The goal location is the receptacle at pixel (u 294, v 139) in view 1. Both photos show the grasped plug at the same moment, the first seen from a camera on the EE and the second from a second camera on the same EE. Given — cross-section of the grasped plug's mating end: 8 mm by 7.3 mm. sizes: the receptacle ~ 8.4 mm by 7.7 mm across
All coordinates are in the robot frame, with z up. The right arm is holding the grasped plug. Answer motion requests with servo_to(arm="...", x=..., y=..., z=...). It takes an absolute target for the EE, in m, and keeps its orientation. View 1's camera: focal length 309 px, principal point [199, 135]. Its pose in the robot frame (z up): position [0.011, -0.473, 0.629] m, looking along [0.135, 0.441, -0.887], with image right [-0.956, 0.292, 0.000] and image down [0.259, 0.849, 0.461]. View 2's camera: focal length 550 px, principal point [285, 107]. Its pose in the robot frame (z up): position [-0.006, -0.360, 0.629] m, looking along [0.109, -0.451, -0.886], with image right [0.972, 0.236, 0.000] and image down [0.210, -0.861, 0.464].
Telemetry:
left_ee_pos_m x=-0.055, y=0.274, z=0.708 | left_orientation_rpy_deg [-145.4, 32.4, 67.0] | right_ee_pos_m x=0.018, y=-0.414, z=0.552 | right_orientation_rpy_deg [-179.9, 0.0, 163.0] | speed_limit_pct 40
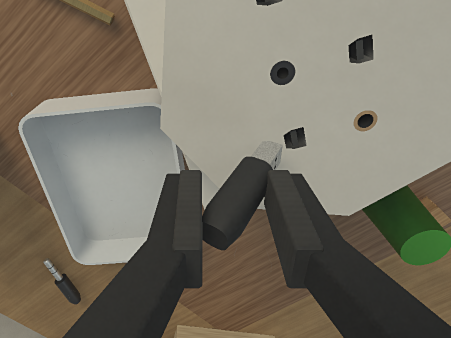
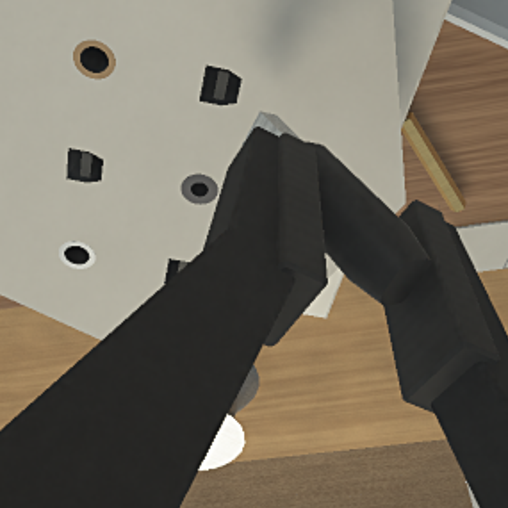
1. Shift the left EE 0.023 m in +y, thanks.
servo_to(arm="left", x=-0.055, y=0.297, z=0.708)
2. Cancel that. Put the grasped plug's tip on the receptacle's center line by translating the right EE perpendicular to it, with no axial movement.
servo_to(arm="right", x=0.008, y=-0.411, z=0.552)
